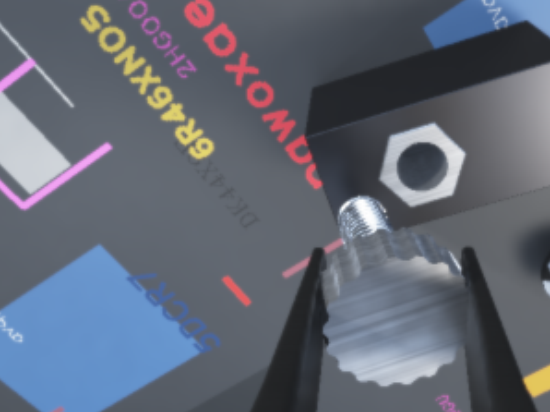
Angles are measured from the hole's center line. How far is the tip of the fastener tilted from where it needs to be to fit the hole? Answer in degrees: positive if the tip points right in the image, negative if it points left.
-8°
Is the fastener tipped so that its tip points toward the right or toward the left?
Its tip points toward the left.
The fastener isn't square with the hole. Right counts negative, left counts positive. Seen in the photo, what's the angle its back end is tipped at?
-8°
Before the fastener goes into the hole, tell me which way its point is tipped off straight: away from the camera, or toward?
Toward
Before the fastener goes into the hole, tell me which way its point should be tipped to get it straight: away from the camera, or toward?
Away
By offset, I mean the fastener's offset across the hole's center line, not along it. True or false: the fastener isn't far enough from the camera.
False
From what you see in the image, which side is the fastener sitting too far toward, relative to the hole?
The left
